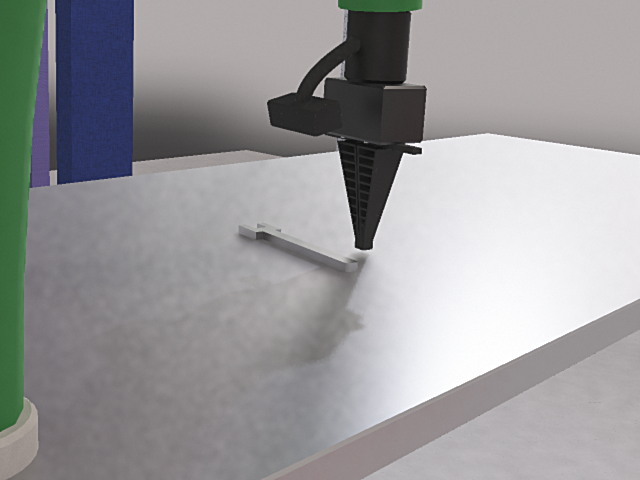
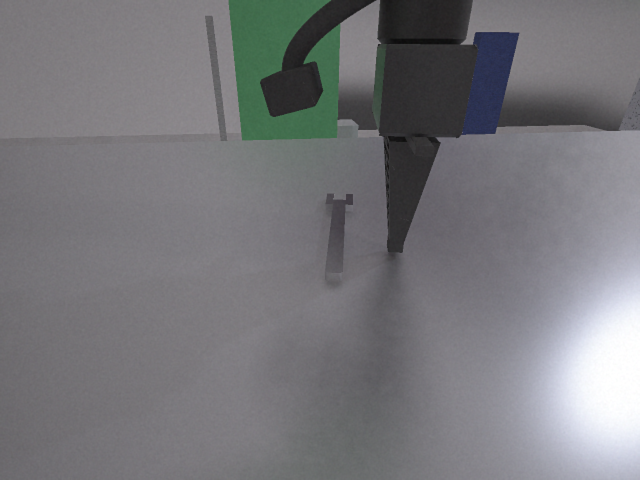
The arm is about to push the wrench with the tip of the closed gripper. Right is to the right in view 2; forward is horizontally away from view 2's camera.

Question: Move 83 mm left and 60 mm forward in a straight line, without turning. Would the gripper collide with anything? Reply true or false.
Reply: true
